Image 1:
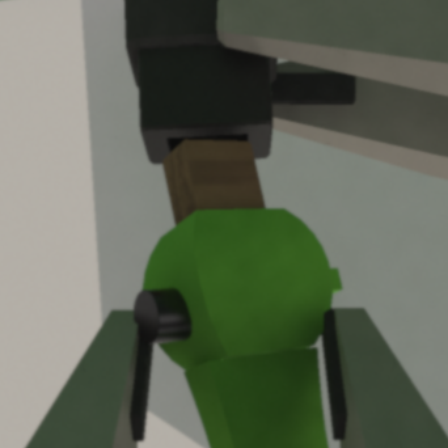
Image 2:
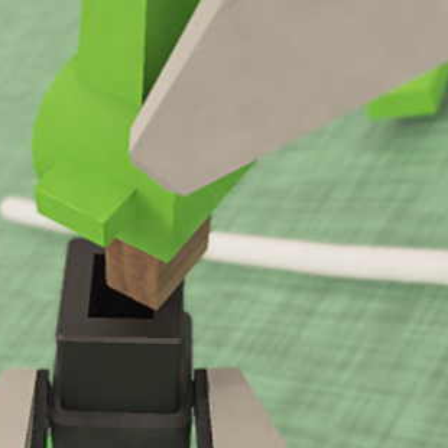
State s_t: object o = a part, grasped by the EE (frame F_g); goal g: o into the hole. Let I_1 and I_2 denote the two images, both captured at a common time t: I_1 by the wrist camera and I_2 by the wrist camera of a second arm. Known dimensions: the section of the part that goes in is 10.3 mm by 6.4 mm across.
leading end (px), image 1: (206, 150)
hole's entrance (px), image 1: (208, 145)
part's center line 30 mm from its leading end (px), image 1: (253, 368)
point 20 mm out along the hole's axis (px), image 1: (214, 287)
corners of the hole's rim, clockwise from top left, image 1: (166, 137), (248, 133), (247, 152), (170, 156)
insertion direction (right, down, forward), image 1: [-0.05, -0.99, 0.15]
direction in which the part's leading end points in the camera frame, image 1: [-0.21, -0.97, 0.15]
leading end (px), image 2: (158, 269)
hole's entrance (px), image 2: (122, 285)
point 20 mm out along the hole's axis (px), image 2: (121, 121)
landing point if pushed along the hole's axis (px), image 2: (157, 284)
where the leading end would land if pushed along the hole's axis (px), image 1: (205, 135)

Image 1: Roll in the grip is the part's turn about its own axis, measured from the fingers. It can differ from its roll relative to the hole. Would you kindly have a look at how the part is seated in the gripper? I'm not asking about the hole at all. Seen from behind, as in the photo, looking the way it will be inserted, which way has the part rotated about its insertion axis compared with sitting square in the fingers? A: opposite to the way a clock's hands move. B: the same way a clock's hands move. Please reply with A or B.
B

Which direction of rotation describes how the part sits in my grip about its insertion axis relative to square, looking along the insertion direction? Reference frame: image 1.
Clockwise

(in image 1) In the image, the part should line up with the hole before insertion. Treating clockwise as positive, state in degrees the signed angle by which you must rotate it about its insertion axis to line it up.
-31.9°

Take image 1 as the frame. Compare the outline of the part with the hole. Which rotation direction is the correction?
Counterclockwise

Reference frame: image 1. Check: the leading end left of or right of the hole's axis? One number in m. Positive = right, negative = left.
-0.0003

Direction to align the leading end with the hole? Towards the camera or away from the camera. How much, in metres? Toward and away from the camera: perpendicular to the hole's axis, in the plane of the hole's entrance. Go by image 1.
away, 0.0038 m

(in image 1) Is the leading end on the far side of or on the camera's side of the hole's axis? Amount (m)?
camera's side, 0.0038 m

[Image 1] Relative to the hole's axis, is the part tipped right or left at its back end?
right

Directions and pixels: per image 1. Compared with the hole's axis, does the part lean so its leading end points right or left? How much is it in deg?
left, 9.2 degrees

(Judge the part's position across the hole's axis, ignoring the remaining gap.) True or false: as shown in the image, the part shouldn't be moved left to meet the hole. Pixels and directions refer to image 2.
False

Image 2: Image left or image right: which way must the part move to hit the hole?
Image left
